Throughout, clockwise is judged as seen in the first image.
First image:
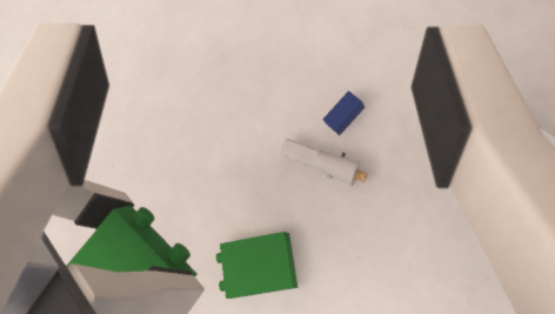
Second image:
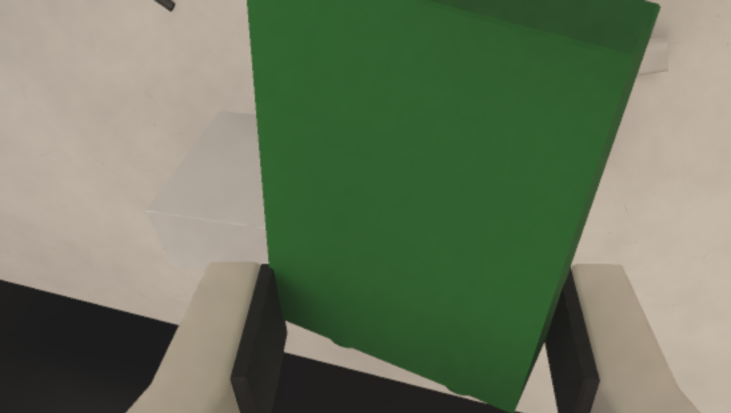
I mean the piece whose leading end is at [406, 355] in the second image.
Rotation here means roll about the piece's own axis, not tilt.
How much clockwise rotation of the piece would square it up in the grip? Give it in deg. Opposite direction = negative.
24
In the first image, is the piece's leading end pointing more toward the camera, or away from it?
Toward
